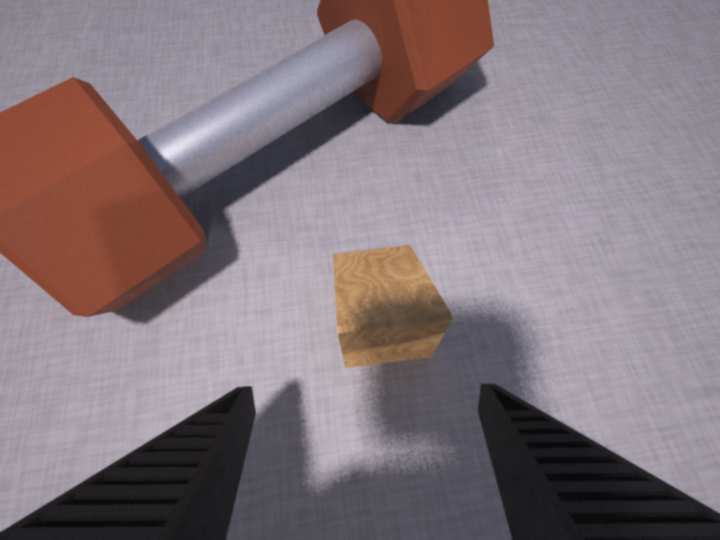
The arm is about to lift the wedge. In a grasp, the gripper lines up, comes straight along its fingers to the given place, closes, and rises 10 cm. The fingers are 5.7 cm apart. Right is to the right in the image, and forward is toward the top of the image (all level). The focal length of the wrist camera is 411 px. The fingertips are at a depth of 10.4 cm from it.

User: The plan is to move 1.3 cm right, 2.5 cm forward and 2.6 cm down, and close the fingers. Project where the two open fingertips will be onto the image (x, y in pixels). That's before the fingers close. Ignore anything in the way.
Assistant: (320, 335) and (489, 333)

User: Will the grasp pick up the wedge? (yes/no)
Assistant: yes
